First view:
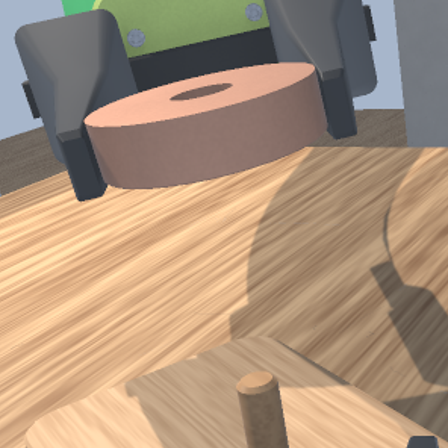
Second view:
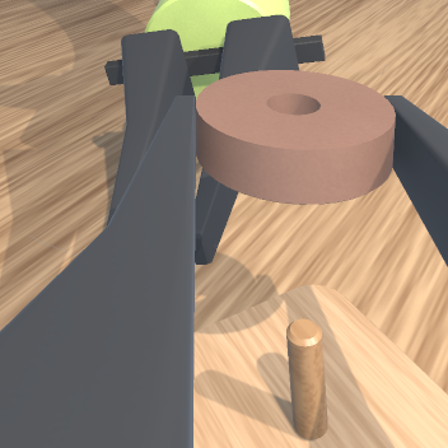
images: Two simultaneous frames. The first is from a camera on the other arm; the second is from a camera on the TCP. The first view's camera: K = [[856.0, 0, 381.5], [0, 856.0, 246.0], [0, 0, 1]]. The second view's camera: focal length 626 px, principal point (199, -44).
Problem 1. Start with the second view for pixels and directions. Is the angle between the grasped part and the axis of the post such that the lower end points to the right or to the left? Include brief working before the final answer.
Lower end at (292, 151)
10 mm back along its center line: (293, 106)
If it were straight, that would be at (288, 106)
The difference has a component of 4.3 px to the right
At about 4.86 px/mm, that's 4.3 / 4.86 = 0.9 mm
Its tail end leans asin(0.9 / 10) = 5° that way, so its lower end points to the left
=> Left
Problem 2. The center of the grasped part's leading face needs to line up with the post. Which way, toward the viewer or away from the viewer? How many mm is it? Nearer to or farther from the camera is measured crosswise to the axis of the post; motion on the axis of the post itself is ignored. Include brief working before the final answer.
The second view: lower end at (292, 151), post at (303, 328)
The first view: lower end at (217, 150), post at (256, 379)
Let g be the gap along the axis, d the offset away from the second view's camera, and s the offset to the right in the second view
s ≈ 0.1 mm
In the second view it looks 32.0 mm out along the axis: 0.76 g + 0.65 d = 32.0
In the first view it looks 41.3 mm out along the axis: 0.89 g - 0.46 d + 0.06 s = 41.3
Solving: g = 44.8 mm, d = -3.1 mm
=> Away, 3.1 mm
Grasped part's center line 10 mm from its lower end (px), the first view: (202, 95)
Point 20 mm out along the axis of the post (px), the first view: (239, 284)
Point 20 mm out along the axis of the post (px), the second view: (298, 249)
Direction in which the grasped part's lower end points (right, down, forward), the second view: [0.00, 0.99, 0.17]
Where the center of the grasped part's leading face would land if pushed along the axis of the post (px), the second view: (305, 339)
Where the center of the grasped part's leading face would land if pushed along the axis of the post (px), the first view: (256, 371)
